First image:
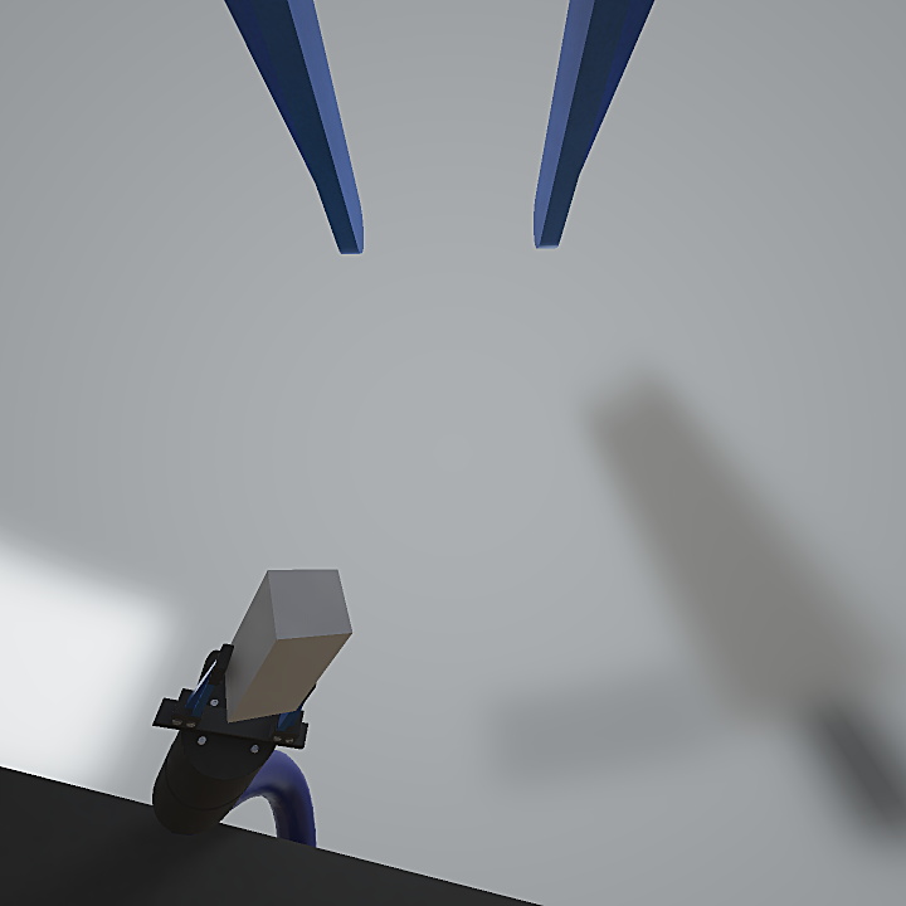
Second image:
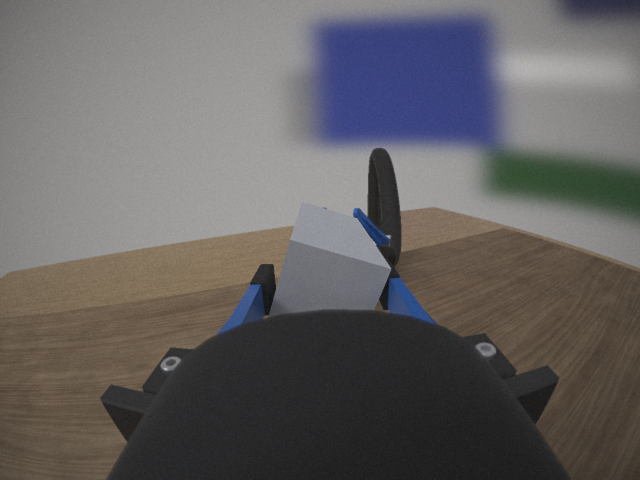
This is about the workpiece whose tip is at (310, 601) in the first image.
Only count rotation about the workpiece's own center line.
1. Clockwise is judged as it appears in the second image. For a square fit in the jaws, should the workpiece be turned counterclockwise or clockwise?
Counterclockwise
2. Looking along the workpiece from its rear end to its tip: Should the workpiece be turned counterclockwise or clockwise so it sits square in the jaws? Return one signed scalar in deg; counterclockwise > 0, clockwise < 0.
20
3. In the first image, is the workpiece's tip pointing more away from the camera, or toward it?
Toward
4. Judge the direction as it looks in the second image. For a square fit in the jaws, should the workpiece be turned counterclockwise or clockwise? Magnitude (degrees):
Counterclockwise, 20°
